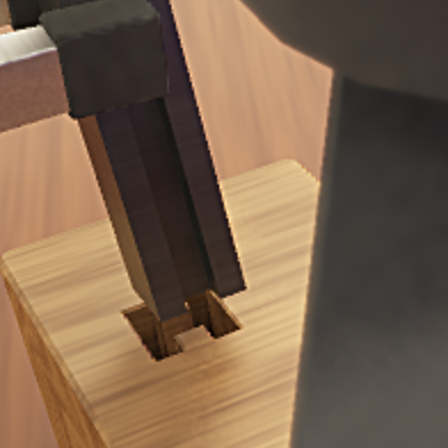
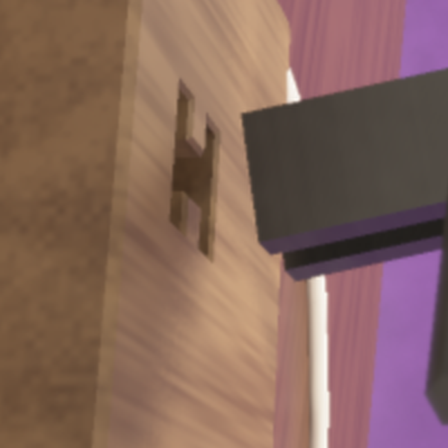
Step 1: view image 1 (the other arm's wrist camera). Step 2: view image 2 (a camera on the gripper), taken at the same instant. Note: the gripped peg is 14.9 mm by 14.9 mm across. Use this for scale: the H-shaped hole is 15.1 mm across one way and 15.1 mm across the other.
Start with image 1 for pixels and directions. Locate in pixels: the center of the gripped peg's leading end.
[188, 289]
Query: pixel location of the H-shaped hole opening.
[181, 319]
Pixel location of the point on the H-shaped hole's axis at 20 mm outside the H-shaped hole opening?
[160, 221]
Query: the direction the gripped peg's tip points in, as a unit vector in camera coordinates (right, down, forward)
[0.15, 0.82, 0.55]
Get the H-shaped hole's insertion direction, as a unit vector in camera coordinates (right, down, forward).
[0.04, 0.74, 0.67]
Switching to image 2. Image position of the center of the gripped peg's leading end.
[268, 200]
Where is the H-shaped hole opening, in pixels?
[196, 173]
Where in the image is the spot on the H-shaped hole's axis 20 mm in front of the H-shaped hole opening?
[376, 166]
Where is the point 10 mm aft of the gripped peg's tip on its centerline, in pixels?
[356, 180]
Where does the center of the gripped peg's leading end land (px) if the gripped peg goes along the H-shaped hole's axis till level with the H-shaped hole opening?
[199, 202]
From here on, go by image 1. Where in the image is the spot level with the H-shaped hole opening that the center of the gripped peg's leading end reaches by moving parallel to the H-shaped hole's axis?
[196, 325]
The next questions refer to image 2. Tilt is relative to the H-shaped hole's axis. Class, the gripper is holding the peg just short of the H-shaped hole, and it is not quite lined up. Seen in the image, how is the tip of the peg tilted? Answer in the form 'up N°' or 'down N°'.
down 10°
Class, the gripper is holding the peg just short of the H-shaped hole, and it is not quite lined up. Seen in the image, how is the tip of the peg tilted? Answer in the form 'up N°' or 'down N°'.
down 10°
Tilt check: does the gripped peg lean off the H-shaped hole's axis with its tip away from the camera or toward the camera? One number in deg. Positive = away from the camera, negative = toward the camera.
-2
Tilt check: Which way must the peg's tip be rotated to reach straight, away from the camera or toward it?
The tip must be rotated 2° away from the camera.
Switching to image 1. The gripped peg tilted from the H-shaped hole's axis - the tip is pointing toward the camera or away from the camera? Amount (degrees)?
9° toward
